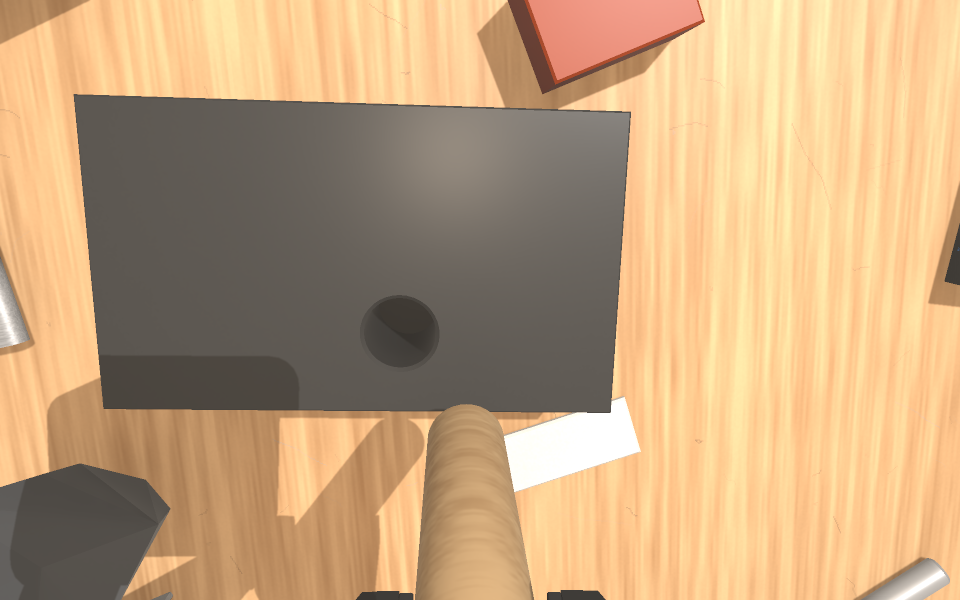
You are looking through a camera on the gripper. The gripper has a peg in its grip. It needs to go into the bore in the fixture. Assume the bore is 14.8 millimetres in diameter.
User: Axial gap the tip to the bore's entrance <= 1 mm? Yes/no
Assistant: no
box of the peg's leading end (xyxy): [427, 404, 503, 474]
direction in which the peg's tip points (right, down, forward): [-0.05, -0.22, 0.97]
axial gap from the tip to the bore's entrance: 1.50 cm
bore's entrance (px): (399, 334)
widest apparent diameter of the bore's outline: 72 px
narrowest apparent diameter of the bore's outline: 69 px
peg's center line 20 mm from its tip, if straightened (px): (468, 490)

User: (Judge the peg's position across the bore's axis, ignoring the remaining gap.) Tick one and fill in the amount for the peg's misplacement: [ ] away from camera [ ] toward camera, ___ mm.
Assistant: Away from camera, 15.5 mm

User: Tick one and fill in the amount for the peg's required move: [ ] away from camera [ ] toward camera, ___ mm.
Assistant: Toward camera, 15.5 mm
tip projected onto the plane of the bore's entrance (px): (464, 411)

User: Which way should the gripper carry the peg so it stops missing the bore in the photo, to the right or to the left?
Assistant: It should carry it to the left.

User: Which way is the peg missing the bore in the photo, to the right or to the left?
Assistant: It's missing it to the right.
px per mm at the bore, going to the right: 4.9
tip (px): (465, 440)
